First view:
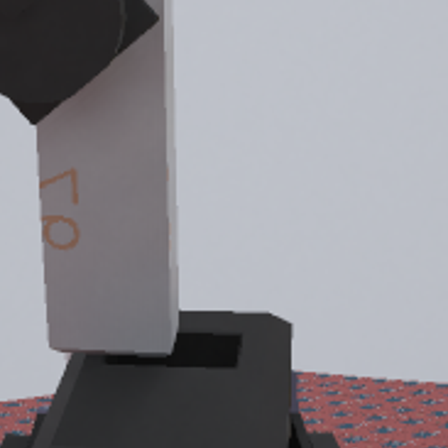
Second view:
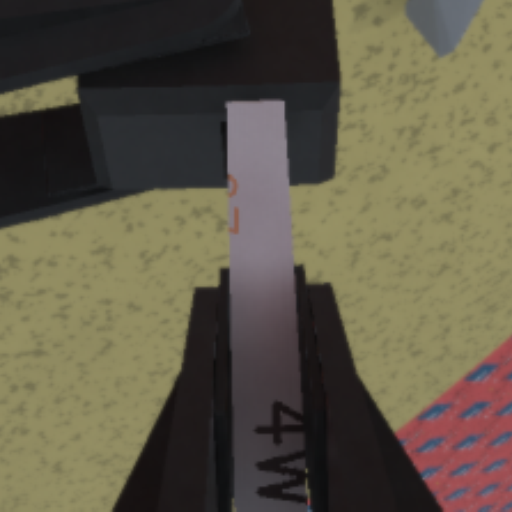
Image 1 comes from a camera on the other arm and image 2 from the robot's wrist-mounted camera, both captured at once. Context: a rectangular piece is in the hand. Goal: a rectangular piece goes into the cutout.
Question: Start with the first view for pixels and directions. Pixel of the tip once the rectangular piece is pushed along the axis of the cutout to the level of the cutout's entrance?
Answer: (115, 343)
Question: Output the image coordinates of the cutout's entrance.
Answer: (173, 347)
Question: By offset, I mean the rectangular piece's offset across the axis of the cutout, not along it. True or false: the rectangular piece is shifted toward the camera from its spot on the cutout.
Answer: False
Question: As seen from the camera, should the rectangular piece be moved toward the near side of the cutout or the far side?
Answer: near
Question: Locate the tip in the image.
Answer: (115, 342)
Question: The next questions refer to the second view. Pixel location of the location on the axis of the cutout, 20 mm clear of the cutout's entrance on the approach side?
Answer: (259, 291)
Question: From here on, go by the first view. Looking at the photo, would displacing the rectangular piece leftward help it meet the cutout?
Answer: No
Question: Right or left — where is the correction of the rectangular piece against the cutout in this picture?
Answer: Right
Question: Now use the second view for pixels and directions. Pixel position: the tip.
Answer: (255, 125)
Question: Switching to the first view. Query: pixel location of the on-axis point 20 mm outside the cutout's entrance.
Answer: (169, 145)
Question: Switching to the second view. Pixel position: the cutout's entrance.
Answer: (254, 150)
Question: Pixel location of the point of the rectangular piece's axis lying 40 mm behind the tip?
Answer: (268, 438)
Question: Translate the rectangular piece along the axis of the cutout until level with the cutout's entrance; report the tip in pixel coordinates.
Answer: (255, 124)
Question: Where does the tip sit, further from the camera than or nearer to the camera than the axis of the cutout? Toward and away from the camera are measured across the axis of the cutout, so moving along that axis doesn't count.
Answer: Nearer
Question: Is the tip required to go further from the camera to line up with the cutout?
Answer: Yes
